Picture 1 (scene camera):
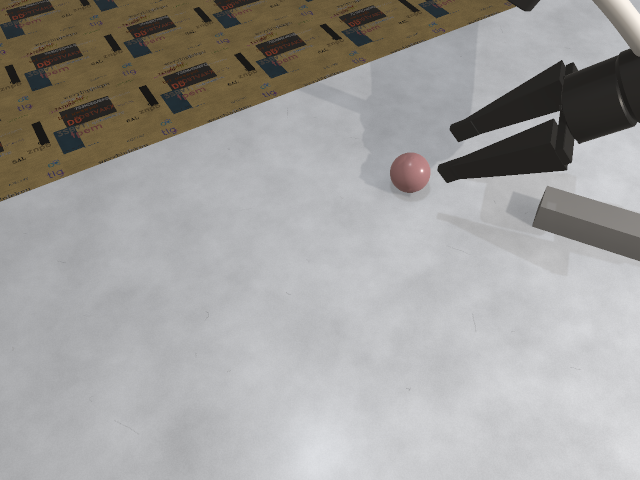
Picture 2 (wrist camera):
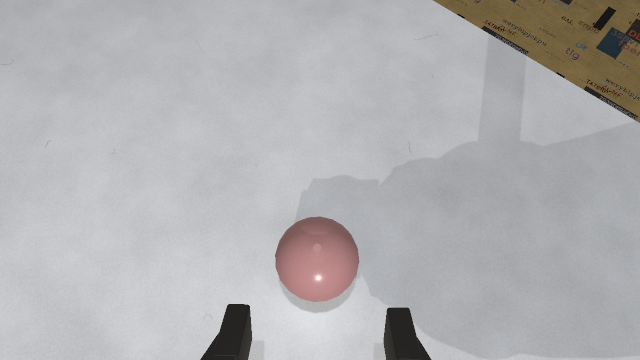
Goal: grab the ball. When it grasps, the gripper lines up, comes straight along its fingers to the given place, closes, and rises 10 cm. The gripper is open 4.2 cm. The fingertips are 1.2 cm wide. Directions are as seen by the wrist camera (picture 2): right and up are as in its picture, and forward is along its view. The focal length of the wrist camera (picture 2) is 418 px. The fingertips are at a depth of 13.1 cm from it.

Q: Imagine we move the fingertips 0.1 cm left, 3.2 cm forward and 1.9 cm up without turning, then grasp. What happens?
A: It's held firmly, and lifts cleanly.

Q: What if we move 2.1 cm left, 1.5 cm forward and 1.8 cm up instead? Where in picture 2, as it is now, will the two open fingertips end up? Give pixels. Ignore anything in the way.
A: (198, 257) and (318, 259)

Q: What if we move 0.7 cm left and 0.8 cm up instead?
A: (227, 296) and (361, 299)

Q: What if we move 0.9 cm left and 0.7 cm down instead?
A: (223, 343) and (356, 345)
